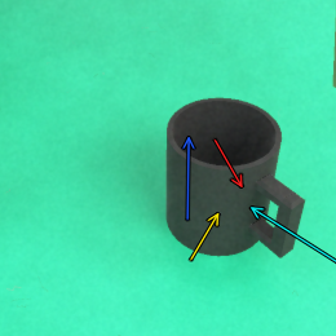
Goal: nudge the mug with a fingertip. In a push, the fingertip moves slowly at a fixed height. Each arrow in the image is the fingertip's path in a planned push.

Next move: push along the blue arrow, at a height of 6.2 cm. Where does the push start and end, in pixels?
From (187, 219) to (188, 137)

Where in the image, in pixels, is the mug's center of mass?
(225, 187)

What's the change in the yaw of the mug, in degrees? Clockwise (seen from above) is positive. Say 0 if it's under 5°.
49
